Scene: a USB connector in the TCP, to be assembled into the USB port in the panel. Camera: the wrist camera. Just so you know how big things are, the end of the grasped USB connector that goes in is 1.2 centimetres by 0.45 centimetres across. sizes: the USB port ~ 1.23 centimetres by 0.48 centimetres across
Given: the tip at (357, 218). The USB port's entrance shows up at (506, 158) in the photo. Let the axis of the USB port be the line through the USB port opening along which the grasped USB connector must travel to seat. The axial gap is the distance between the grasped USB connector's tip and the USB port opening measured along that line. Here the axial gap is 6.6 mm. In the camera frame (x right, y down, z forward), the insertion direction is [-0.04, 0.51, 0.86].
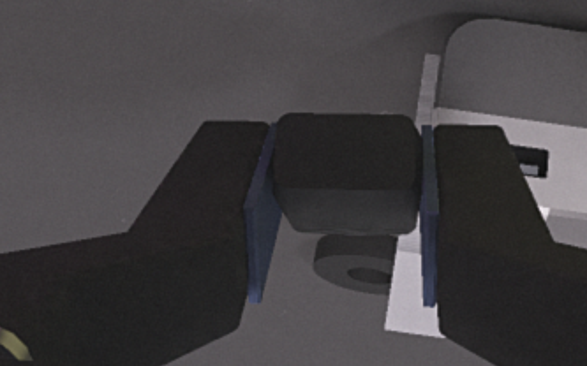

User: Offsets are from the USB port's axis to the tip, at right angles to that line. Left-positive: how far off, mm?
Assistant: 18.2 mm
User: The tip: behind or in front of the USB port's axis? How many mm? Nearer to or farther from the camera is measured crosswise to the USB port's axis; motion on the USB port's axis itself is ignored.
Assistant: In front, 16.5 mm
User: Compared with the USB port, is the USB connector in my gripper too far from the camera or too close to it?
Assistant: It's too close to the camera.
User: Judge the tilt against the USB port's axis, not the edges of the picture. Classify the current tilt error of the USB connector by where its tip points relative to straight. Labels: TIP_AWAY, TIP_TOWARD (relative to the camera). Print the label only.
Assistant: TIP_AWAY
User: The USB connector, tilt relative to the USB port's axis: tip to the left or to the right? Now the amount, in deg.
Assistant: 0 deg
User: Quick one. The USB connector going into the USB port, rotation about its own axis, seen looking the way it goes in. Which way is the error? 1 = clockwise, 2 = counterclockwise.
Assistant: 2
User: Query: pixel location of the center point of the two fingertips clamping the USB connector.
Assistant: (351, 165)
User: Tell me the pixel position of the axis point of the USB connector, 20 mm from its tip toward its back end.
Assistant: (351, 186)
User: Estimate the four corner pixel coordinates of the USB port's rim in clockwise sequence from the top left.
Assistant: (466, 138), (549, 149), (547, 179), (462, 167)
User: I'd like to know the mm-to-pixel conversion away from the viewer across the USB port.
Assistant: 6.2
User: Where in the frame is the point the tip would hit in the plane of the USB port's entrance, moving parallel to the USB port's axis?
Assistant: (356, 235)
